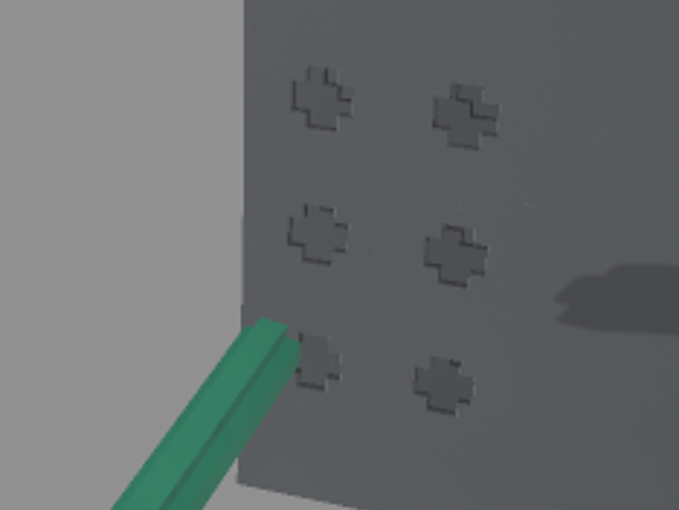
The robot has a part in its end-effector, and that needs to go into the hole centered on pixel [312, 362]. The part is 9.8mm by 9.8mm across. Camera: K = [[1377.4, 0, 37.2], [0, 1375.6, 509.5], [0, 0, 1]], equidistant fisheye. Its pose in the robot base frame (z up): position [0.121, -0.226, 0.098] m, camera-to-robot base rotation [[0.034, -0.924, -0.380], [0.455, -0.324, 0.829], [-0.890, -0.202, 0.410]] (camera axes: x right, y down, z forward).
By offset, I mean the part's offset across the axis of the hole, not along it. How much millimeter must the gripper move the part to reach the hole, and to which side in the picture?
2.8 mm to the right
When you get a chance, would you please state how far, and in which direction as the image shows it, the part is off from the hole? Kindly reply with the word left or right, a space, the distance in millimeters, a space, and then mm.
left 2.8 mm
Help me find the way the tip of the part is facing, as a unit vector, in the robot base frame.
[0.41, 0.91, -0.09]
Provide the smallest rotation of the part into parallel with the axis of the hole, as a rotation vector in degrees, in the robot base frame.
[5, -1, 14]
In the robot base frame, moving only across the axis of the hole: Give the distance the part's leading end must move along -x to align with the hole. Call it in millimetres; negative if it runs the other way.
9.9
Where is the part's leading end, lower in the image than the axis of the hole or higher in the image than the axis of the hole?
Higher
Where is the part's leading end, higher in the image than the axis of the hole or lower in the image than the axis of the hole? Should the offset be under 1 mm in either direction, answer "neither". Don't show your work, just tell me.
Higher
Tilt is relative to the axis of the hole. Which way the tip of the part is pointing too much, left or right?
It points too much to the right.
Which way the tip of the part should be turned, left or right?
It should be turned to the left.
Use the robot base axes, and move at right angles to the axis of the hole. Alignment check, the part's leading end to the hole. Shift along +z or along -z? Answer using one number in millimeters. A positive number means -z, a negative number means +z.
2.3
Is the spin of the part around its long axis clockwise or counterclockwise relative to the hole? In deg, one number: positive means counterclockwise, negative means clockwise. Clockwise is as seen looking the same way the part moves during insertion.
-6
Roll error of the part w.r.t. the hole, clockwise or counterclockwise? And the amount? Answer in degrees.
Clockwise, 6°
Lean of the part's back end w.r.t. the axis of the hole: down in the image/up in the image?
Down
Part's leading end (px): [274, 342]
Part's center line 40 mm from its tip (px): [163, 500]
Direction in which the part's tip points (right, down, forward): [0.51, -0.65, 0.56]
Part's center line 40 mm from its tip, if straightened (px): [184, 451]
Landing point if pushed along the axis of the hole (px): [302, 307]
